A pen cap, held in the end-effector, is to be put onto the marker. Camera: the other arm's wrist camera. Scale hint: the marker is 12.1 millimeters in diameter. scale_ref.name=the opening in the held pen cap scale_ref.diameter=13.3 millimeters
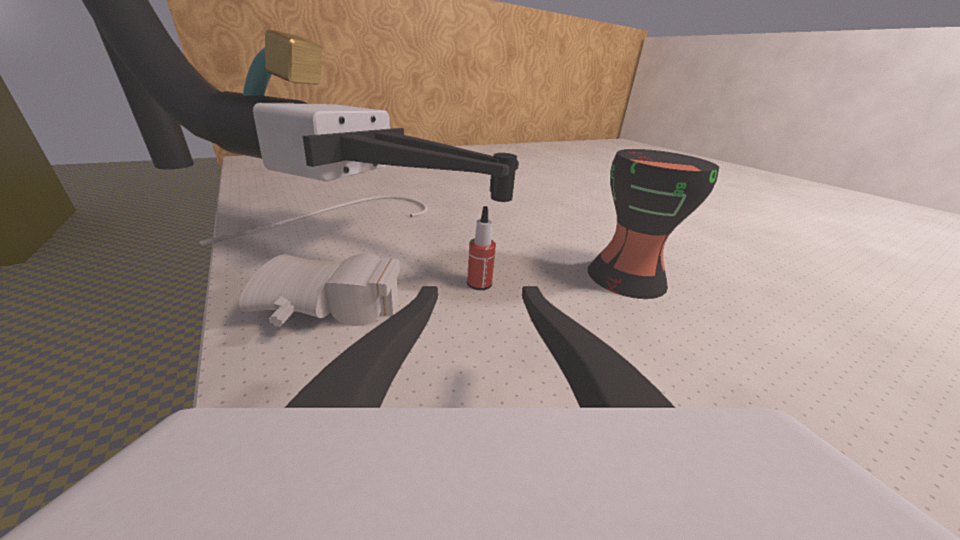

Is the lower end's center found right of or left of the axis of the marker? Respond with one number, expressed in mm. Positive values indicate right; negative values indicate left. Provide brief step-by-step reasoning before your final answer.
Lower end at [501, 198], marker at [485, 206]
Gap along the axis ≈ 5.4 mm
Pushed straight on, it lands at [500, 206]
Its miss has a component of 14.9 px right
Scale that way ≈ 1.45 px/mm
Offset = 14.9 / 1.45 = 10.3 mm
Final answer: +10.3

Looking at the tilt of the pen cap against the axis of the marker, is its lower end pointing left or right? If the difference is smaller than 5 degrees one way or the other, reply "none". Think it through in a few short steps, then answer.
Lower end at [501, 198]
20 mm back along its center line: [504, 169]
If it were straight, that would be at [504, 169]
The difference has a component of 0.2 px left
At about 1.53 px/mm, that's 0.2 / 1.53 = 0.1 mm
Its upper end leans asin(0.1 / 20) = 0° that way
Final answer: none

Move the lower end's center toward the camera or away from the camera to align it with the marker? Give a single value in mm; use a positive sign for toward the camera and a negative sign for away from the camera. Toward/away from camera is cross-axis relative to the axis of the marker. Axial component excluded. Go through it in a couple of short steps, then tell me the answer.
Lower end at [501, 198], marker at [485, 206]
Gap along the axis ≈ 5.4 mm
Pushed straight on, it lands at [500, 206]
Its miss has a component of 2.0 px away from the camera
Scale that way ≈ 0.5 px/mm
Offset = 2.0 / 0.5 = 4.0 mm
Final answer: +4.0
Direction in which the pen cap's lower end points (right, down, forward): [-0.06, 0.85, 0.52]
